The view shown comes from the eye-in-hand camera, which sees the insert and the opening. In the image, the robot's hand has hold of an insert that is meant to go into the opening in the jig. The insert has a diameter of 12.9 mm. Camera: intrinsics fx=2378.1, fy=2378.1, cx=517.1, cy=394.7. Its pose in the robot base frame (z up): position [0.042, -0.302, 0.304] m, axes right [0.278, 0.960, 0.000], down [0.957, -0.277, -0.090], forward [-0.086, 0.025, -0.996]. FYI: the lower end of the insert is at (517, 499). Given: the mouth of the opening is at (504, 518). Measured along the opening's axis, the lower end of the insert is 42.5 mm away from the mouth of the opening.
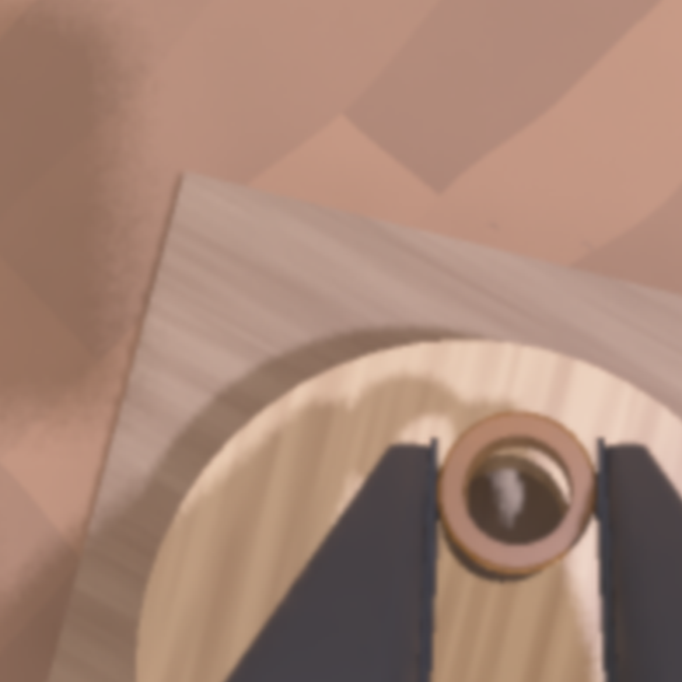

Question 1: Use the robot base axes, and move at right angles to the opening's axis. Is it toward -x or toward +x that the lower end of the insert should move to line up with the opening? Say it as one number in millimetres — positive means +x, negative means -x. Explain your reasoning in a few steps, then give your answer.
Move to the right ≈ -1.3 mm, along [0.28, 0.96, 0.00]
Move toward the bottom of the picture ≈ 0.1 mm, along [0.96, -0.28, 0.00]
x: -1.3 × 0.28 + 0.1 × 0.96 = -0.3 mm
=> -0.3
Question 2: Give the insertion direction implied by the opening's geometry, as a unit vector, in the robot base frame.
[0.00, 0.00, -1.00]
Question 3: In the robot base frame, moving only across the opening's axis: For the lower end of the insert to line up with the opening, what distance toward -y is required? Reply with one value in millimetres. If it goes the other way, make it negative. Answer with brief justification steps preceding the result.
Move to the right ≈ -1.3 mm, along [0.28, 0.96, 0.00]
Move toward the bottom of the picture ≈ 0.1 mm, along [0.96, -0.28, 0.00]
y: -1.3 × 0.96 + 0.1 × -0.28 = -1.3 mm
=> 1.3
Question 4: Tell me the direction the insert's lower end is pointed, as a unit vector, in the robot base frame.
[0.00, 0.00, -1.00]
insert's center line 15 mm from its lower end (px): (517, 490)
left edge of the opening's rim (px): (440, 518)
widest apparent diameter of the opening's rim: 129 px
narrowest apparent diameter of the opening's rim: 128 px
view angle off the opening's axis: 2°
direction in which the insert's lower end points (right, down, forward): [0.00, 0.09, 1.00]
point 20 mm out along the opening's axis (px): (503, 510)
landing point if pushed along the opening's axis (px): (517, 518)
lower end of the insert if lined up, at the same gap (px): (502, 499)
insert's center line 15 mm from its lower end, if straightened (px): (517, 490)
